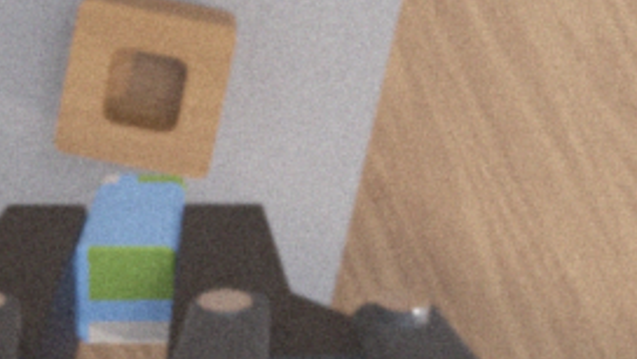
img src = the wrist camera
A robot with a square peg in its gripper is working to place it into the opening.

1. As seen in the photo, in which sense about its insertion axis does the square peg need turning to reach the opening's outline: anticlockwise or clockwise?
clockwise
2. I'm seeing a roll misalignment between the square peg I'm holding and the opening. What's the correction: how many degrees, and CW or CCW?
11.8° CW
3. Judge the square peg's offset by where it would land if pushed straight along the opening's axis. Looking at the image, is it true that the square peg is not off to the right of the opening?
No
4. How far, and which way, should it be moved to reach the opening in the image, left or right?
2 mm left
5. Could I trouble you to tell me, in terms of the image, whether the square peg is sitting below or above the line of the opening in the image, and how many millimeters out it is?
Below, 7 mm
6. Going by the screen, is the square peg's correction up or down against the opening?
The correction is up on the screen.
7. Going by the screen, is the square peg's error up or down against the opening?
The error is down on the screen.
